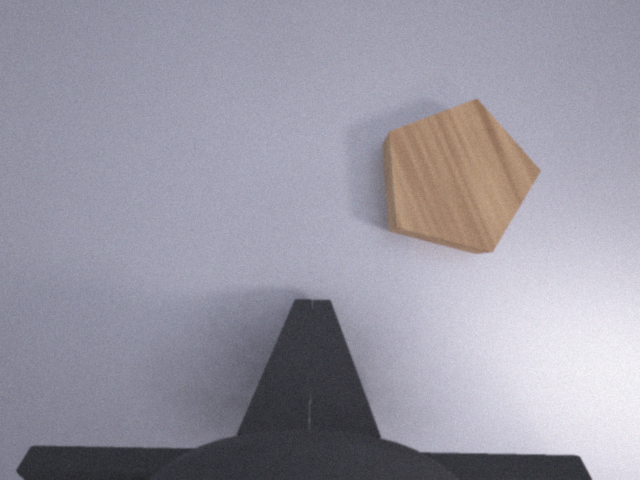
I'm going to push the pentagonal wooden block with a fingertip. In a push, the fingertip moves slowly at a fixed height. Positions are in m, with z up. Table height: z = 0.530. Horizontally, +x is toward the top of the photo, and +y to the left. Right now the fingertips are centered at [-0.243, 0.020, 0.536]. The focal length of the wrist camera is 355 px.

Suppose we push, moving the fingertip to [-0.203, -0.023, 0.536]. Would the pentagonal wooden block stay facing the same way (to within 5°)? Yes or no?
Yes
